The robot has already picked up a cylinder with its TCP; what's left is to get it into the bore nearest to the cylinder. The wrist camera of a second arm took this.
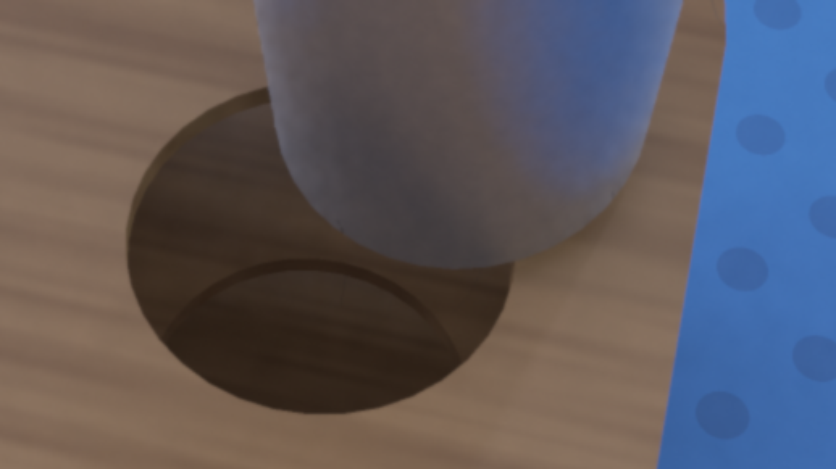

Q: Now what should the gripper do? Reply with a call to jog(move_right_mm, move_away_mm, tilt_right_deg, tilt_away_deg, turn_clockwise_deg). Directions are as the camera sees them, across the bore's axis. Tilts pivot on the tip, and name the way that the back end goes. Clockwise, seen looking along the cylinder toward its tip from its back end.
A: jog(-9.5, -13.6, 5, 8, 0)

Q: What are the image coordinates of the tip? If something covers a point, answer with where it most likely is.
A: [459, 98]

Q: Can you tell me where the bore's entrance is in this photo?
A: [319, 239]

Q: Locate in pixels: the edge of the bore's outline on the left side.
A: [129, 213]

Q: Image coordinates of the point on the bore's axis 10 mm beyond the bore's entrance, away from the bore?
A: [325, 167]

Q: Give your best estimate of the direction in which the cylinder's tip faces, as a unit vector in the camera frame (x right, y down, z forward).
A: [0.12, 0.30, 0.95]

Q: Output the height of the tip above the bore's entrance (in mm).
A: 2.5

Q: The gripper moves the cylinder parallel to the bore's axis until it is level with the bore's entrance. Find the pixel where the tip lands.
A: [455, 117]

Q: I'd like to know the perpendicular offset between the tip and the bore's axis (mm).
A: 16.6

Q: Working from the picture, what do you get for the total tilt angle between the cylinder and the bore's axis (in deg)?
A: 9
